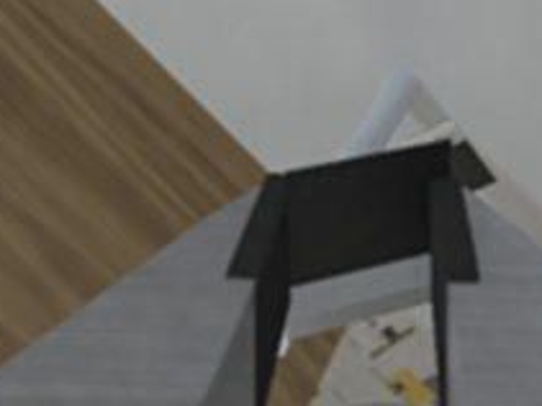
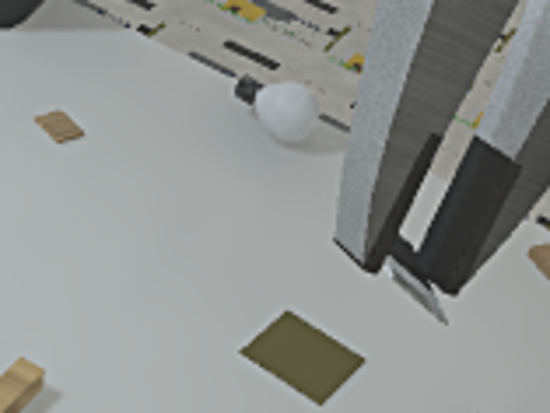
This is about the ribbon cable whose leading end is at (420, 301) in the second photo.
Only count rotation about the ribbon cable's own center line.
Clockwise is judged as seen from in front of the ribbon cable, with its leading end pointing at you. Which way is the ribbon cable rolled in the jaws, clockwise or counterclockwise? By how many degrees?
clockwise, 20.8 degrees
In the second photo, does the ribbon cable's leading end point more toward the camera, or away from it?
toward
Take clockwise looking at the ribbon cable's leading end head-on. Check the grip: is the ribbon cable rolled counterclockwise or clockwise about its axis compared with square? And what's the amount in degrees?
clockwise, 20.8 degrees
